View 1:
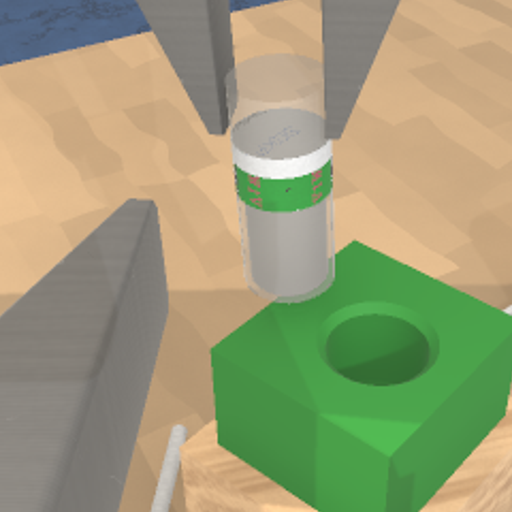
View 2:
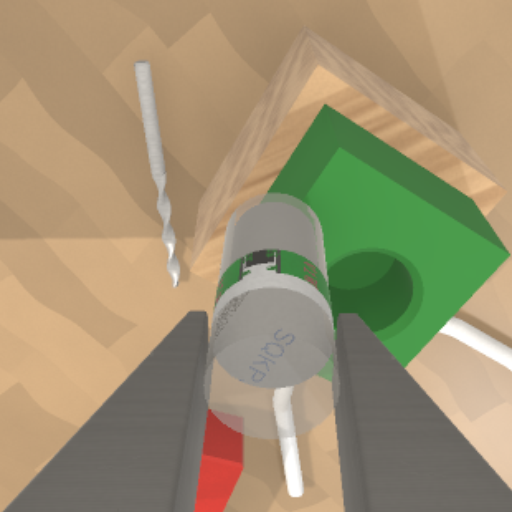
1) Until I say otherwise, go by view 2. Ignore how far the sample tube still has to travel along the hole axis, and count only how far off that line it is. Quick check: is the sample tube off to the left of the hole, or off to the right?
It's off to the left.

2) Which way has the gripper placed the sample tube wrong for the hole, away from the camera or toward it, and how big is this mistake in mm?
Toward the camera, 19.3 mm.

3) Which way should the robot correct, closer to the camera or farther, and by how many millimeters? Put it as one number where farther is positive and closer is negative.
+19.3 mm

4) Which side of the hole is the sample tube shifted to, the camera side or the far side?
The camera side, 19.3 mm.

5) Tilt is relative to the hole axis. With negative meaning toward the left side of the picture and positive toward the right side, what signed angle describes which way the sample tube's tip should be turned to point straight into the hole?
-2.3°
